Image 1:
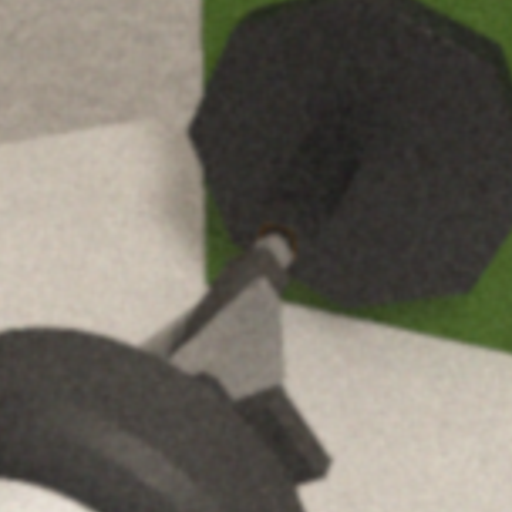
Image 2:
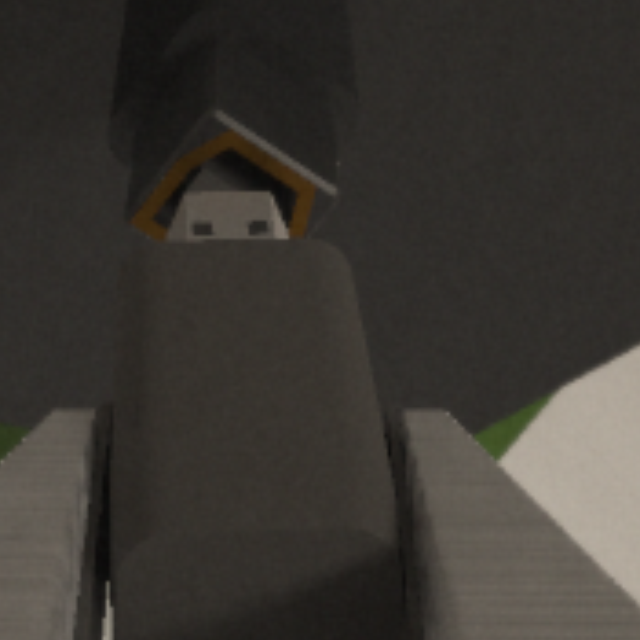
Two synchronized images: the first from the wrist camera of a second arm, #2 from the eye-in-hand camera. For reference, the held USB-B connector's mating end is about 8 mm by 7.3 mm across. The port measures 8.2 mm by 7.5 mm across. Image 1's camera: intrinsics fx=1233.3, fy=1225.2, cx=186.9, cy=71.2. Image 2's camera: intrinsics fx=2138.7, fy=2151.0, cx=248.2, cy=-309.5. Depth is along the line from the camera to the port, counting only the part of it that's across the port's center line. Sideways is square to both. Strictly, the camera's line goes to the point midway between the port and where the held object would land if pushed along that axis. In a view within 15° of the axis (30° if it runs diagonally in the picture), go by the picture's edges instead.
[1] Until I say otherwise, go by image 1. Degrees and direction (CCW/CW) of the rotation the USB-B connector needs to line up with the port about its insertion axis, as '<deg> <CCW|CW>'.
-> 35.7 CW
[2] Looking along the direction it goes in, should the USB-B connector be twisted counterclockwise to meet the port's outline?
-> No.
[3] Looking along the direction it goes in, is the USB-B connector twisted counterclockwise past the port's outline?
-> Yes.
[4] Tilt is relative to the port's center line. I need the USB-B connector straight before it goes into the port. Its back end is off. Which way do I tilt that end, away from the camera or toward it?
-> Away from the camera.
